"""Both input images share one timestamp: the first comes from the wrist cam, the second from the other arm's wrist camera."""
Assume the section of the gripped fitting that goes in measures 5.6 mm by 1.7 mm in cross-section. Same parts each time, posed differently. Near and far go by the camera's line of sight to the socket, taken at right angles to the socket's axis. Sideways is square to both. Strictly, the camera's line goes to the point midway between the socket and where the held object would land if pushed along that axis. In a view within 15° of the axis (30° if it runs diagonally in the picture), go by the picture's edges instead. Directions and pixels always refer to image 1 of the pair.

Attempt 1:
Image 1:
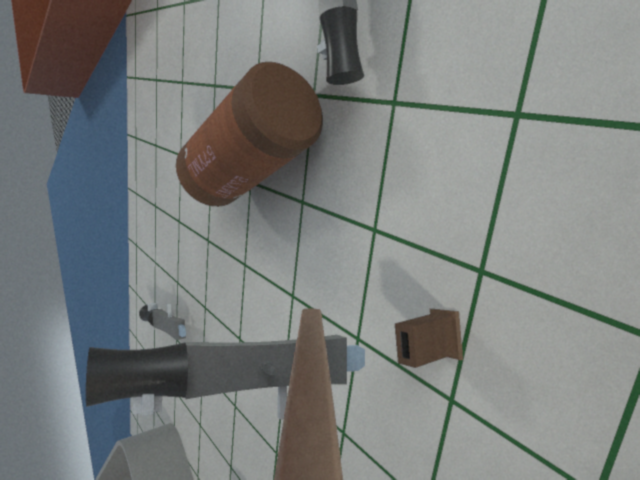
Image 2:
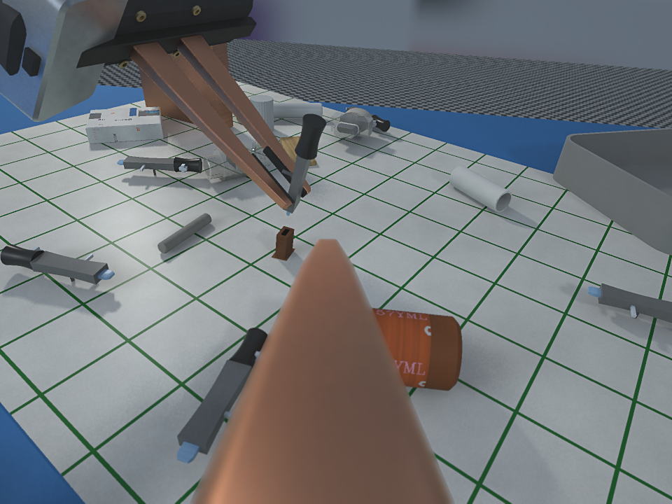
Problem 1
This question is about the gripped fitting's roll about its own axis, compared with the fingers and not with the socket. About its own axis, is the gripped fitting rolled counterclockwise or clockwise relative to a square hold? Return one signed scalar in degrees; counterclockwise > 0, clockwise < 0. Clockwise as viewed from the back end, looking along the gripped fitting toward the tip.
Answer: 15

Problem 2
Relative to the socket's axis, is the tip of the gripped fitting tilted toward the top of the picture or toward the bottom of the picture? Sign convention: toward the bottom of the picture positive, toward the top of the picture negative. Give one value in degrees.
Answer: 11

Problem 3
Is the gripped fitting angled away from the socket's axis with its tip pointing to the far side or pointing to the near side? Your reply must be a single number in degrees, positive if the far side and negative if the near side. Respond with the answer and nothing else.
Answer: -8

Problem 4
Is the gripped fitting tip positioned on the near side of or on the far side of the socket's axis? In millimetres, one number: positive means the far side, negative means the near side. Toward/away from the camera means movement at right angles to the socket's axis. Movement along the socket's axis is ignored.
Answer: 1.2

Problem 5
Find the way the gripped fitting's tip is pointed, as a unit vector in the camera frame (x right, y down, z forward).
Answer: [0.92, 0.03, 0.38]

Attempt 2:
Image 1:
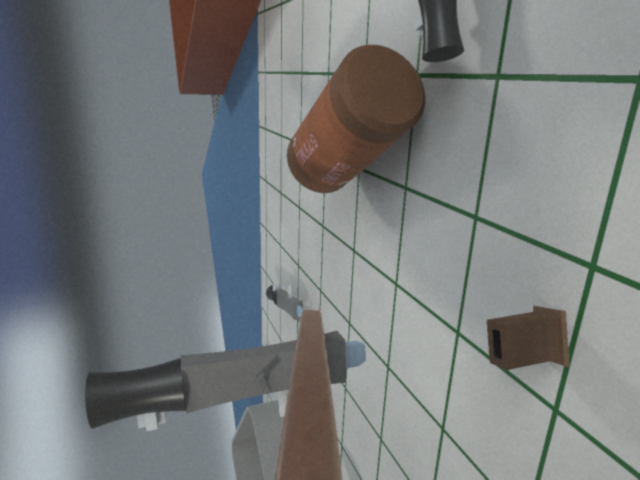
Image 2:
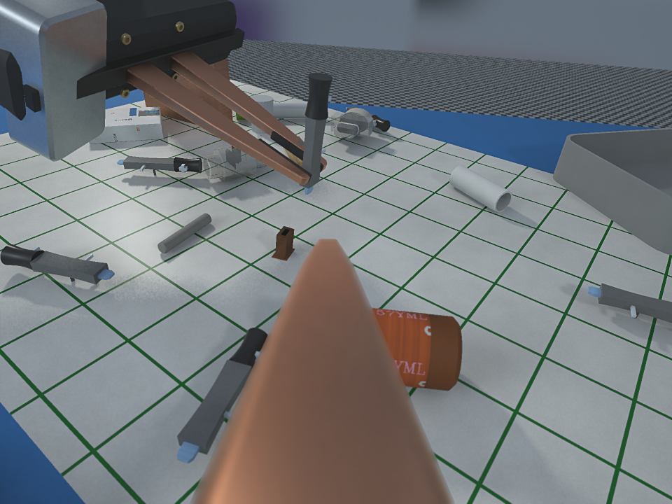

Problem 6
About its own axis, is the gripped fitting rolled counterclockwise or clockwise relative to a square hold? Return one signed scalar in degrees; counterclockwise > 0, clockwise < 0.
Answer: 0

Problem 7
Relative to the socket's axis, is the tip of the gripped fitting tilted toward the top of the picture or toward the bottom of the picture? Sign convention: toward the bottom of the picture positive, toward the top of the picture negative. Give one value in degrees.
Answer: 0

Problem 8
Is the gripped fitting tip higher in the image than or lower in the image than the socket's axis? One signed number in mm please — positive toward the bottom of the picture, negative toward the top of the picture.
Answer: -3.4

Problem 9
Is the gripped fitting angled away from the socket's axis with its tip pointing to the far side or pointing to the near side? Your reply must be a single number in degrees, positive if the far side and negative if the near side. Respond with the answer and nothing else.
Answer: 0

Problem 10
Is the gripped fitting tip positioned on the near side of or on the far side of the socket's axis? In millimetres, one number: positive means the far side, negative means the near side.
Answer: 10.1

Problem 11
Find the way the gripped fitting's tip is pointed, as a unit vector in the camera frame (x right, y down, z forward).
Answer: [0.95, -0.10, 0.28]
